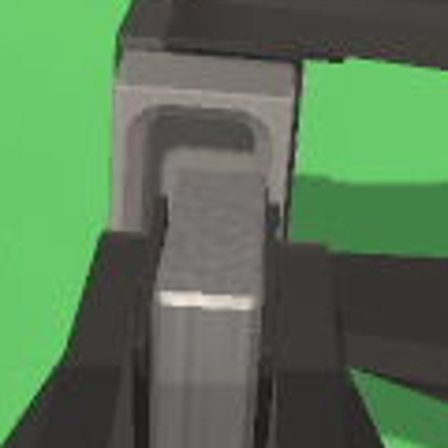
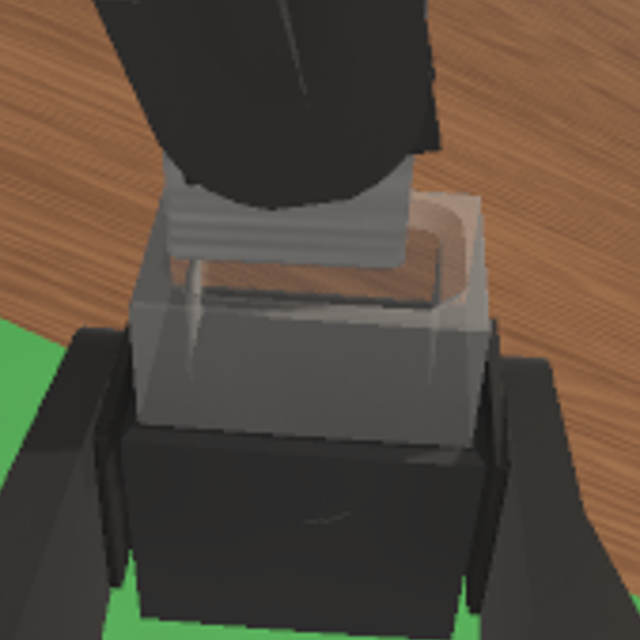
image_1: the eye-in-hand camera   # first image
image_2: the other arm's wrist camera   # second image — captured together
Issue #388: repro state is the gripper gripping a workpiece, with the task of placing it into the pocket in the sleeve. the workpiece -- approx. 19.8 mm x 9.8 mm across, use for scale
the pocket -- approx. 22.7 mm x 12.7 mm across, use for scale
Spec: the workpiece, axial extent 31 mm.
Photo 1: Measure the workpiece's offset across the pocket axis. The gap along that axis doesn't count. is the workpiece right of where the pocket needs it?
yes
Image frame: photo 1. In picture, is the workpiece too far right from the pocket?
Yes
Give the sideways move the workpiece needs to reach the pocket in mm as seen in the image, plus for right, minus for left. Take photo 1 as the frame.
-3 mm
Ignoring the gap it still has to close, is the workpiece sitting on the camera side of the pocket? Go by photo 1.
No
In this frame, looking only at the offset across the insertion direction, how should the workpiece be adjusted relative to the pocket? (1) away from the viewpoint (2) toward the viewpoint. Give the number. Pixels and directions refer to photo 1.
2
